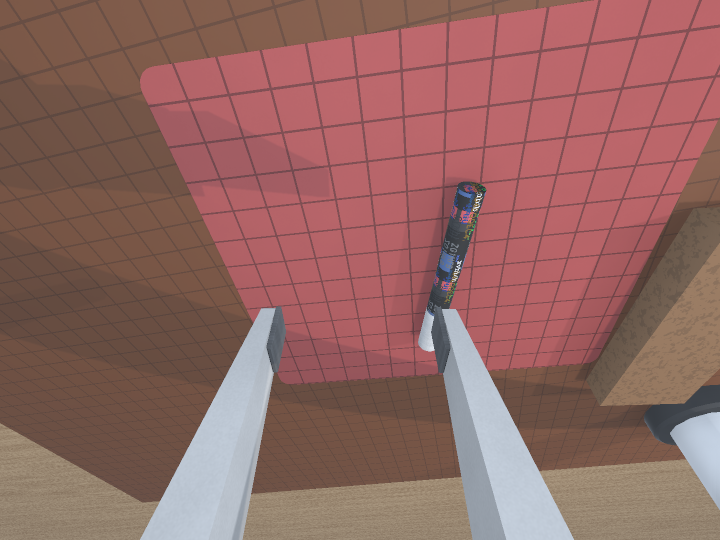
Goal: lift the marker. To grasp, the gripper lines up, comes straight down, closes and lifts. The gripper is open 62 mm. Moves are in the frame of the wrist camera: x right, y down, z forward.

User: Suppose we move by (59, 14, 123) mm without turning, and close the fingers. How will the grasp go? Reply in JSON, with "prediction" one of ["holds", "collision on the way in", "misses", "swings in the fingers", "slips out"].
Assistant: {"prediction": "holds"}

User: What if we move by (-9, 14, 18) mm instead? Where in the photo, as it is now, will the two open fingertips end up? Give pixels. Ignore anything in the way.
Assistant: (272, 344) and (405, 344)

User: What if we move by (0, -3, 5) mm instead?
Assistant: (286, 309) and (430, 309)
